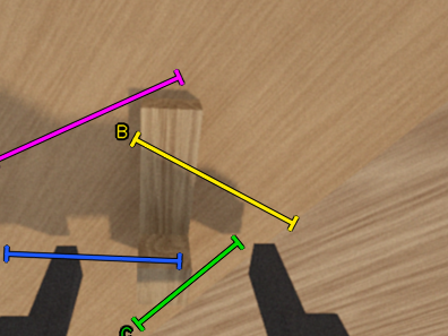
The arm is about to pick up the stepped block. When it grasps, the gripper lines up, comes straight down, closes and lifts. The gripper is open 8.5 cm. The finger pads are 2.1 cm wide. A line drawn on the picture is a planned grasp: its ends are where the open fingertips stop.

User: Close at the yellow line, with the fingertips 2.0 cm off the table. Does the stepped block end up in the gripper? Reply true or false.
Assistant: false
